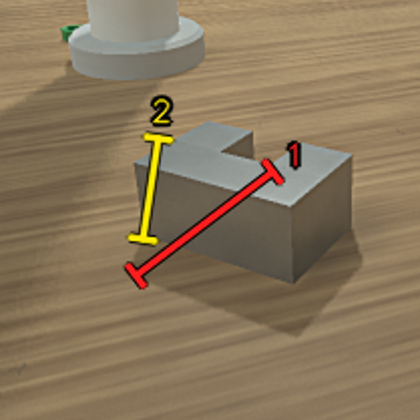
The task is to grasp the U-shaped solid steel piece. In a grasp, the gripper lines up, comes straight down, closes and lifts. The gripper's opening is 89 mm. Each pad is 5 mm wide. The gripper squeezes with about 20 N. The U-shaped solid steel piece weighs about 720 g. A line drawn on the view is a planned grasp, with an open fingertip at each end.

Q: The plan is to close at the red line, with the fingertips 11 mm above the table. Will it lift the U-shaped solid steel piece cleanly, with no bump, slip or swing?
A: Yes.
